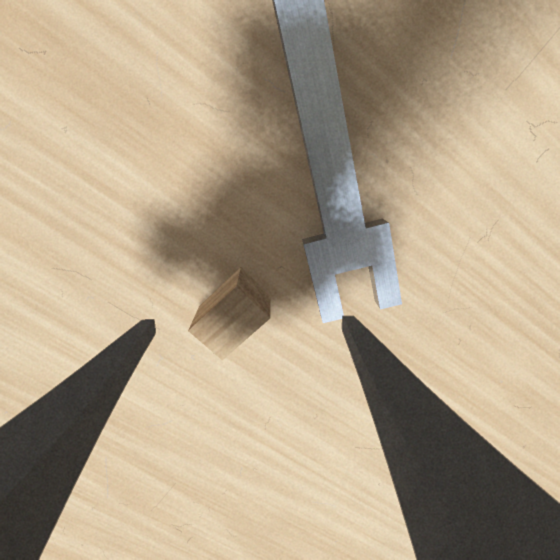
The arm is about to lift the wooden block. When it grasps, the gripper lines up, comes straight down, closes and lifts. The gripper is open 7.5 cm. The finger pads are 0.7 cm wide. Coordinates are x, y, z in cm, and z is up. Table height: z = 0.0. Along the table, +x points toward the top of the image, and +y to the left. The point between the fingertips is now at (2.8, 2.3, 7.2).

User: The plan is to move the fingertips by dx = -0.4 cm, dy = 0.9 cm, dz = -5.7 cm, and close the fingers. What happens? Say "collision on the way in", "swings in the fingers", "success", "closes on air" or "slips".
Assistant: slips
